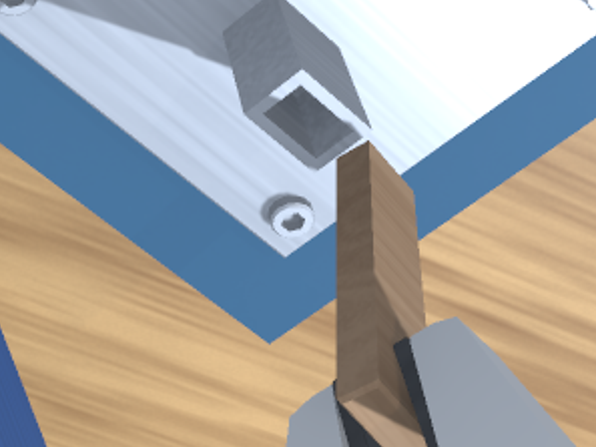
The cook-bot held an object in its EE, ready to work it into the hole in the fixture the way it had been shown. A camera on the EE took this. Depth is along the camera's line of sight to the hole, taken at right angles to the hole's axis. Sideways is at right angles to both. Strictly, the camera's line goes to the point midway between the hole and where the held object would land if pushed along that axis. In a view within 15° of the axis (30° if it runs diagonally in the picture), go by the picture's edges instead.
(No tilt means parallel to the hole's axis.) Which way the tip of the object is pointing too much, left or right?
It points too much to the right.

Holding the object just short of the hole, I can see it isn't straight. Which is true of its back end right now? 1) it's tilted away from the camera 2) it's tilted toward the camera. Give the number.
2

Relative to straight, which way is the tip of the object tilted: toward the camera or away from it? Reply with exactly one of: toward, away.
away

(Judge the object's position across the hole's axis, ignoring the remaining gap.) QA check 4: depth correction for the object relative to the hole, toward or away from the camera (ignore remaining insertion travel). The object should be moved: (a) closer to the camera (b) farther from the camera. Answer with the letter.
a

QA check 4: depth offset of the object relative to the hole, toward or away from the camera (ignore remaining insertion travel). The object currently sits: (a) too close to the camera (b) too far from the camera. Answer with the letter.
b

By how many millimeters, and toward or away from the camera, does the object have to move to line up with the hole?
6.9 mm toward the camera.

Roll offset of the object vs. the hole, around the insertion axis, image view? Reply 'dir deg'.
cw 3.1

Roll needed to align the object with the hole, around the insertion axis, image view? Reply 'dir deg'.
ccw 3.1

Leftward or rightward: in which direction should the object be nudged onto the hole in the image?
Leftward
